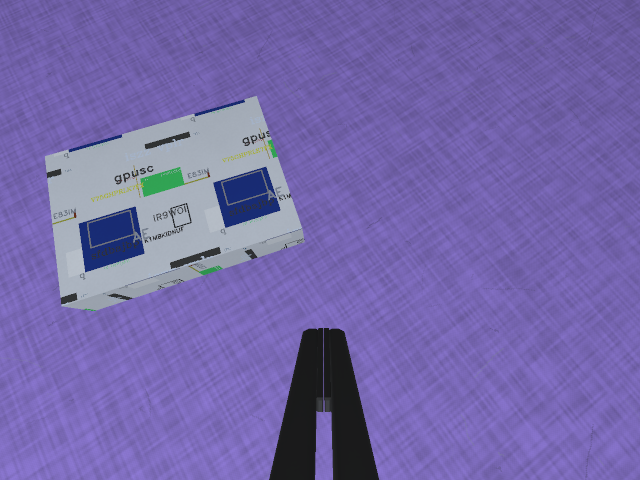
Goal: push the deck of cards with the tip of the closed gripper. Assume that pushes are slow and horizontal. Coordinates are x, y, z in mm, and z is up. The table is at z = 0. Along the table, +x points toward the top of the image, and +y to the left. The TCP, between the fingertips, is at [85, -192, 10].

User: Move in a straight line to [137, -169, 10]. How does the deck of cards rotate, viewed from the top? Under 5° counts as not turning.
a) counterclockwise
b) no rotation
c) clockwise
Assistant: a
